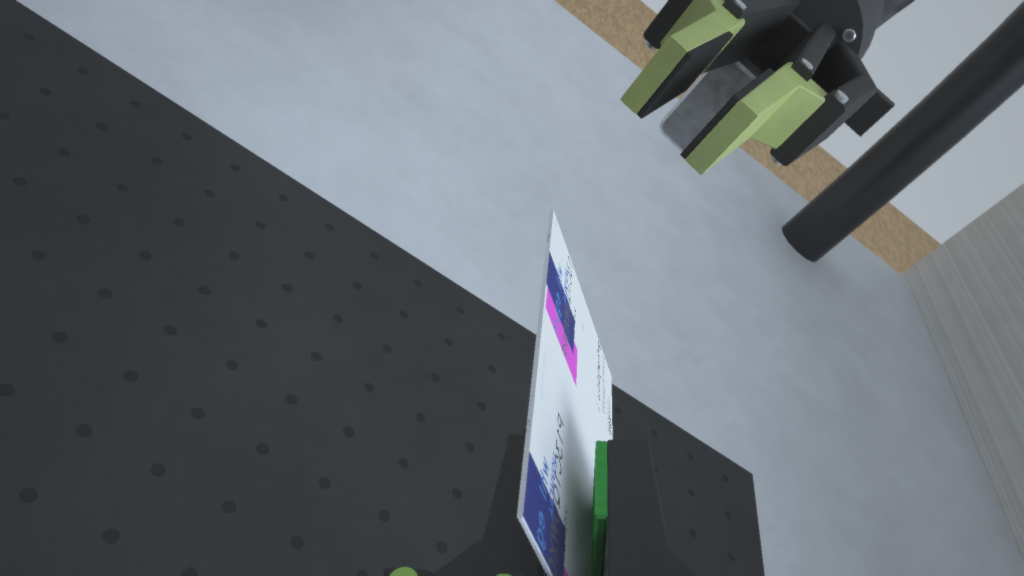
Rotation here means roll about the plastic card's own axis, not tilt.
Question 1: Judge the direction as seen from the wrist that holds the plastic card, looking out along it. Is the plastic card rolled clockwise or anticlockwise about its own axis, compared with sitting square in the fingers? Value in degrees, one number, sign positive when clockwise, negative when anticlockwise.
-17.0
